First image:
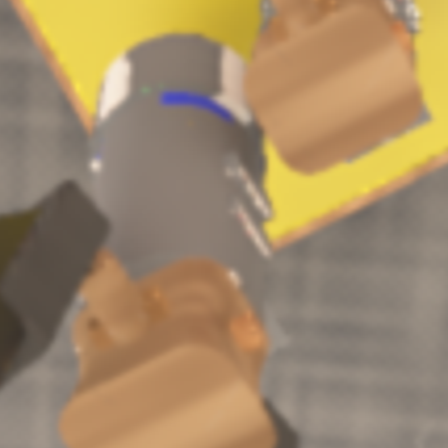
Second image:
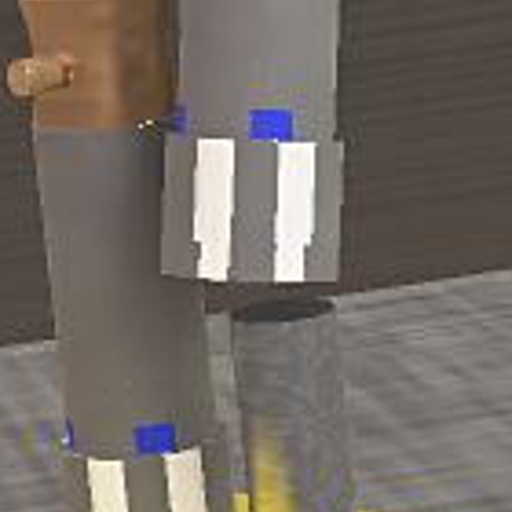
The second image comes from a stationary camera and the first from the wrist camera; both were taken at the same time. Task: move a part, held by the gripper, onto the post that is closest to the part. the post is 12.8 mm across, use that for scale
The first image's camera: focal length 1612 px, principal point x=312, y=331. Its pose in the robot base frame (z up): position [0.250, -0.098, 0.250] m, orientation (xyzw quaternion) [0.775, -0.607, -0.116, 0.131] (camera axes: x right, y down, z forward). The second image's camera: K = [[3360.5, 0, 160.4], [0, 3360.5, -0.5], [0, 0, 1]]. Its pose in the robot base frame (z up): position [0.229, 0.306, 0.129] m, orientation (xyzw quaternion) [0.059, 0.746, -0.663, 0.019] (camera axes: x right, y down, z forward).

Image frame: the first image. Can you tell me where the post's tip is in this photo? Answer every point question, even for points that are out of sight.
x=159, y=124

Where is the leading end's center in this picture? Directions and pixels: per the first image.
x=180, y=111

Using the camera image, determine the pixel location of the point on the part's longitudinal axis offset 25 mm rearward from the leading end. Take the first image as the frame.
x=177, y=196

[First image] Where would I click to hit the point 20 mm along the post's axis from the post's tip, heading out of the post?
x=140, y=162

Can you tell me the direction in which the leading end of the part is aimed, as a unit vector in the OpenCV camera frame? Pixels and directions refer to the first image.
[-0.06, -0.51, 0.86]

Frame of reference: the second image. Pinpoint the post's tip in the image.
x=281, y=310

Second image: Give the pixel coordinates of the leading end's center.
x=248, y=276

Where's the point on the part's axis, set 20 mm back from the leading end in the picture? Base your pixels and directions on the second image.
x=255, y=109

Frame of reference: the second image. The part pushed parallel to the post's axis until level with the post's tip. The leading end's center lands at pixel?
x=252, y=309

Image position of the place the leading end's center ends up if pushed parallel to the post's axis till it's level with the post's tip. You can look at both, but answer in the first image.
x=183, y=105

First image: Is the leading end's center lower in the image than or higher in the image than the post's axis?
higher

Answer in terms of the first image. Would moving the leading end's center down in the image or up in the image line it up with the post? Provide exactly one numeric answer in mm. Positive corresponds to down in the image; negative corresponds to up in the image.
2.6

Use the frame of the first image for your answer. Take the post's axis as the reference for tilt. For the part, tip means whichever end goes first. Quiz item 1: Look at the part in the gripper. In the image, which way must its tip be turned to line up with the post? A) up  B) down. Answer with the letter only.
B

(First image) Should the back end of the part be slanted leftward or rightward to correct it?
It should be slanted leftward.

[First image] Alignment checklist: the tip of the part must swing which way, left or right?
right

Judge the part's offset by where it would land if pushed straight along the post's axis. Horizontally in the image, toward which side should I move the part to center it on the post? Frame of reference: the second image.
The right.
